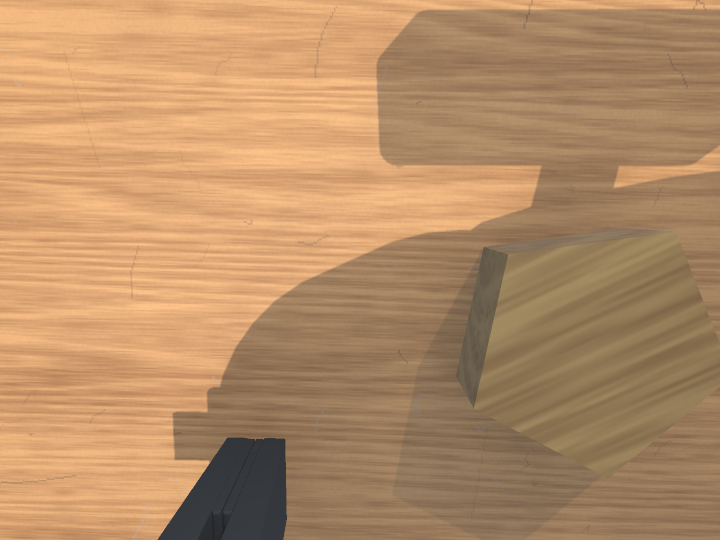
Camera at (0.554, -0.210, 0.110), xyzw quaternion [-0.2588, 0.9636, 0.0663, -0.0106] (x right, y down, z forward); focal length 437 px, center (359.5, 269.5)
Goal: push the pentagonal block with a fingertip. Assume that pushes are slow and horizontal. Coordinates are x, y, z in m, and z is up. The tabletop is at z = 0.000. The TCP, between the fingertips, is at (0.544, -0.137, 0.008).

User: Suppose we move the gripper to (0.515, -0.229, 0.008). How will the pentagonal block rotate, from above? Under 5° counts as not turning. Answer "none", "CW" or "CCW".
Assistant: CW

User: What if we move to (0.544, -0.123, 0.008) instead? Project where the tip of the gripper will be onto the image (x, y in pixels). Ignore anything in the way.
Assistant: (231, 523)
